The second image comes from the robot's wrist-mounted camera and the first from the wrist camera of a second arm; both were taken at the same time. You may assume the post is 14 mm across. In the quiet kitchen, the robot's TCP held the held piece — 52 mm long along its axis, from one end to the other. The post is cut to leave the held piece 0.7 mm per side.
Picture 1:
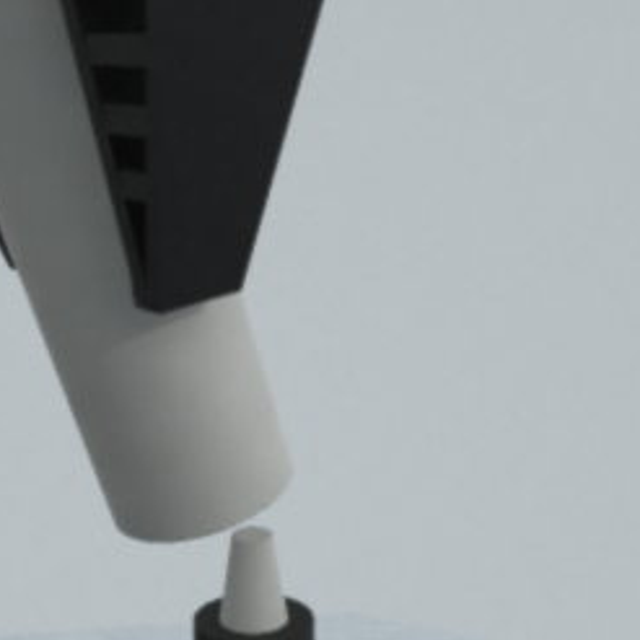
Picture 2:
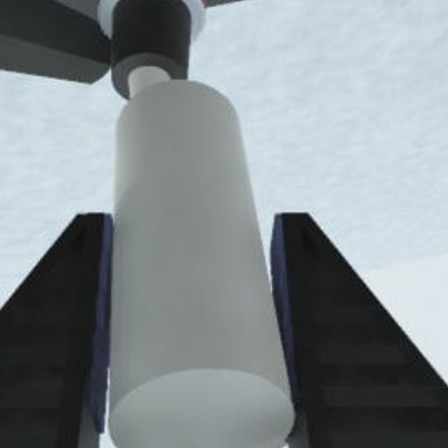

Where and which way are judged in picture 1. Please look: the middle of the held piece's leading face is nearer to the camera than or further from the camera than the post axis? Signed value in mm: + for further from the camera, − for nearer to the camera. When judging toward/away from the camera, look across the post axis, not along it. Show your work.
Picture 1: leading end at [204, 493], post at [252, 534]
Picture 2: leading end at [178, 133], post at [147, 125]
Let g be the gap along the axis, d the offset away from picture 1's camera, and s the offset to the right in picture 1
s ≈ -4.8 mm
In picture 1 it looks 4.2 mm out along the axis: 0.93 g + 0.38 d + 0.01 s = 4.2
In picture 2 it looks 4.7 mm across the axis (right is positive): 0.87 d - 0.49 s = 4.7
Solving: g = 3.5 mm, d = 2.7 mm
Final answer: 2.7
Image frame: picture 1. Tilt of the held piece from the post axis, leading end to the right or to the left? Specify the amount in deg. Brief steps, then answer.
Leading end at [204, 493]
30 mm back along its center line: [107, 211]
If it were straight, that would be at [194, 190]
The difference has a component of 86.5 px to the left
At about 10.87 px/mm, that's 86.5 / 10.87 = 8.0 mm
Its back end leans asin(8.0 / 30) = 15° that way, so its leading end points to the right
Final answer: right, 15°
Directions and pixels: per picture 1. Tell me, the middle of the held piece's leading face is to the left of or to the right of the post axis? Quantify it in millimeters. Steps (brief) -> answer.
Leading end at [204, 493], post at [252, 534]
Gap along the axis ≈ 3.5 mm
Pushed straight on, it lands at [205, 525]
Its miss has a component of 46.7 px to the left
Scale that way ≈ 9.82 px/mm
Offset = 46.7 / 9.82 = 4.8 mm
Final answer: left, 4.8 mm
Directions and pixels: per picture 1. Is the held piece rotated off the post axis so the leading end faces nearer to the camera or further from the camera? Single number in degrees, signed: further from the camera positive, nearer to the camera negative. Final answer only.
6
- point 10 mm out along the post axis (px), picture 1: [250, 439]
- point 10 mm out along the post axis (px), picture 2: [145, 177]
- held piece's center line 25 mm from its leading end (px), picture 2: [187, 245]
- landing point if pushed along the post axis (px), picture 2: [178, 115]
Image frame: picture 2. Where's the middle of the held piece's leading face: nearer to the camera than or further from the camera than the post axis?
nearer
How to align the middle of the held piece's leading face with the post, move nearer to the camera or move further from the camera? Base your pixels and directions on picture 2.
further
